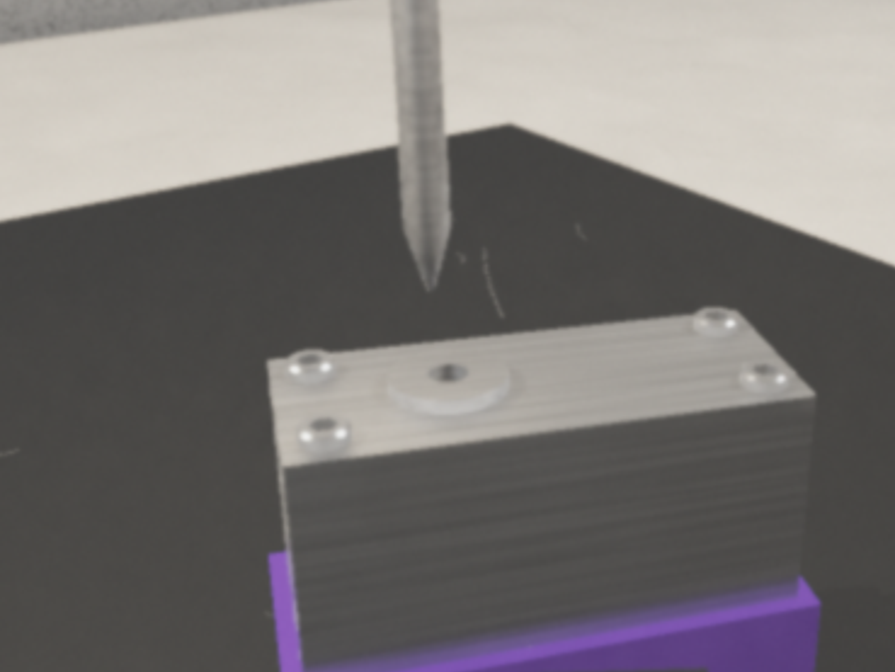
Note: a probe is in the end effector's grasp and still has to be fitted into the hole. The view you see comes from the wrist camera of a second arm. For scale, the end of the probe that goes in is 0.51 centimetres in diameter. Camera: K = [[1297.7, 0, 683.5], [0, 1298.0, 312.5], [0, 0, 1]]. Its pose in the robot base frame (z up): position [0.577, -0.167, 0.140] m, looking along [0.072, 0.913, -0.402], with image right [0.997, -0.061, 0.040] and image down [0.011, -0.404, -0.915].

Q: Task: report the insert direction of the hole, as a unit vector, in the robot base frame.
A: [0.00, 0.00, -1.00]

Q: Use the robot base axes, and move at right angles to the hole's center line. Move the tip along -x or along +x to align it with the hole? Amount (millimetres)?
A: -x, 0.8 mm

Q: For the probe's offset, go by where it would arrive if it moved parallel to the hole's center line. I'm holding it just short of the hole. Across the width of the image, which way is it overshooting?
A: To the left.

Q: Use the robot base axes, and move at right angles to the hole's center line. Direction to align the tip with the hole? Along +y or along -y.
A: +y

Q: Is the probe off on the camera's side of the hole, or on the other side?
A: the camera's side
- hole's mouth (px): (448, 373)
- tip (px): (430, 290)
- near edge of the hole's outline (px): (449, 382)
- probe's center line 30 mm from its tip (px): (415, 29)
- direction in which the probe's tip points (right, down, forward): [-0.03, 0.91, 0.41]
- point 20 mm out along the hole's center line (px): (443, 235)
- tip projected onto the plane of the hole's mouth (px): (437, 450)
